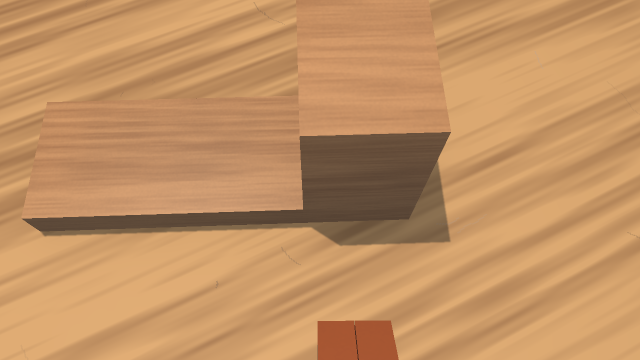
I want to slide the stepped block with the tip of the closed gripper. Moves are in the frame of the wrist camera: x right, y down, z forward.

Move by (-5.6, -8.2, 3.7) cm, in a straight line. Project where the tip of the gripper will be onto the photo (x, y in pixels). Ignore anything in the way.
(156, 33)

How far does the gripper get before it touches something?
All the way
